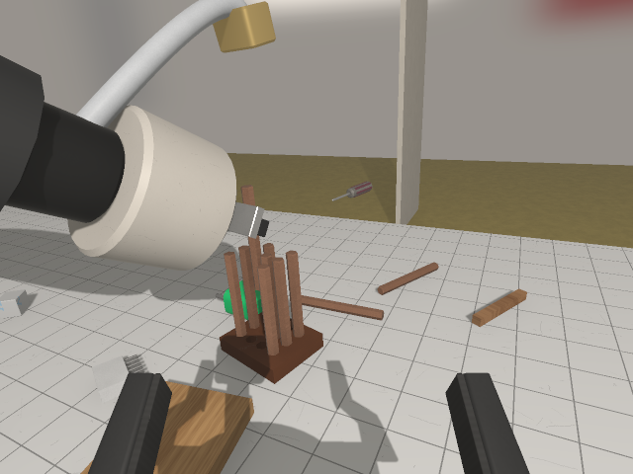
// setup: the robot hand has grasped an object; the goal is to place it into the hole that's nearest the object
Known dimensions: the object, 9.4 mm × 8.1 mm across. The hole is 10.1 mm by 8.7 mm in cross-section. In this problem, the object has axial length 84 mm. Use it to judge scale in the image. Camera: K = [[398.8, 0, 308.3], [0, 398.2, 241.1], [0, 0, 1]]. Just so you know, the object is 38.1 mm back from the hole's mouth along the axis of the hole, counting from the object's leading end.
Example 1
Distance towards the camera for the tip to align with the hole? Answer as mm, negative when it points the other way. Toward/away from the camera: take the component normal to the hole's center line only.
+3

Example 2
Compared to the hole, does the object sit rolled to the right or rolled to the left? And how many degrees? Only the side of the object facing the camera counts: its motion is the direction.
Unclear from this view: probably between 4° left and 32° right. I'd look again from closer, or from another side.

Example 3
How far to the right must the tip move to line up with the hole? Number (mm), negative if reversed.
-1

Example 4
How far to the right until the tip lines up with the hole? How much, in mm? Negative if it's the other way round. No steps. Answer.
-1
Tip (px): x=260, y=288
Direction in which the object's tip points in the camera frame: [0.07, 0.92, 0.38]
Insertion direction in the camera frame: [0.06, 0.92, 0.38]
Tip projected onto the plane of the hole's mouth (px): x=265, y=328
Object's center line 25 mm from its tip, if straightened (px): x=256, y=260
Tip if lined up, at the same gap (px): x=259, y=290
